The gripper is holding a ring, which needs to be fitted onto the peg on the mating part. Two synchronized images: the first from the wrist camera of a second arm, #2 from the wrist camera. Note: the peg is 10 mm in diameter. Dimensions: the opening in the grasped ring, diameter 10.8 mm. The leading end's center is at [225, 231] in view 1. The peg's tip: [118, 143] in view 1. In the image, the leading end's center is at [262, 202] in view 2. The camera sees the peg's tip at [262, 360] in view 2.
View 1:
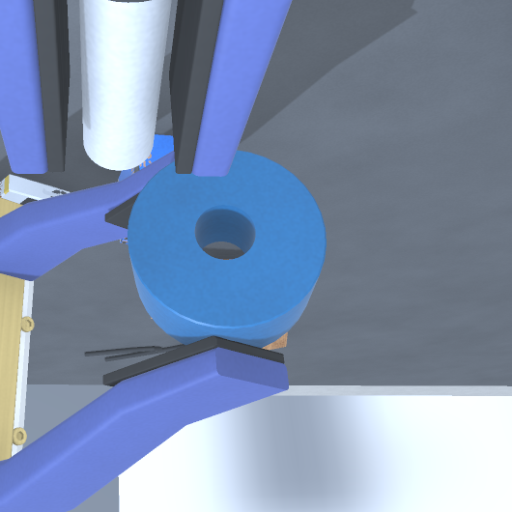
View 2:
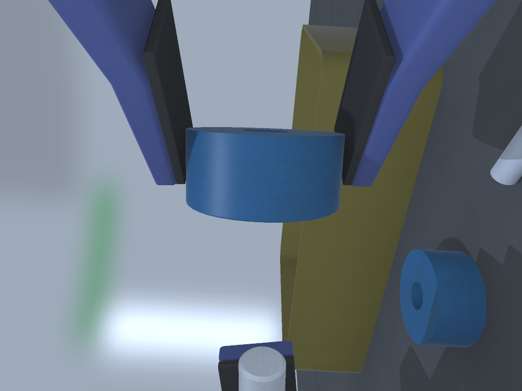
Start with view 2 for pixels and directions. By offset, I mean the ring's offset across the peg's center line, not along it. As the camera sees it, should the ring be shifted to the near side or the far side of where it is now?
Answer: the near side
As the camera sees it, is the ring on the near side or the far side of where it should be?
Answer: the far side
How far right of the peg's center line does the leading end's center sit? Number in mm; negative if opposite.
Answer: -0.4
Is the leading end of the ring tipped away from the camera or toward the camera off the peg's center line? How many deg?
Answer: Toward, 7.2°
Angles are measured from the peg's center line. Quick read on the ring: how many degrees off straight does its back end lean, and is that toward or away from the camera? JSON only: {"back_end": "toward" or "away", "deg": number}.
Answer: {"back_end": "away", "deg": 7.2}
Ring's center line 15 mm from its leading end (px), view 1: [222, 263]
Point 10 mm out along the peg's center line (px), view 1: [116, 178]
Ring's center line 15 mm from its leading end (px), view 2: [265, 137]
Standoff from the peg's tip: 28.3 mm
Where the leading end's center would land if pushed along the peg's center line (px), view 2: [261, 304]
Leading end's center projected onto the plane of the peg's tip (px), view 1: [256, 144]
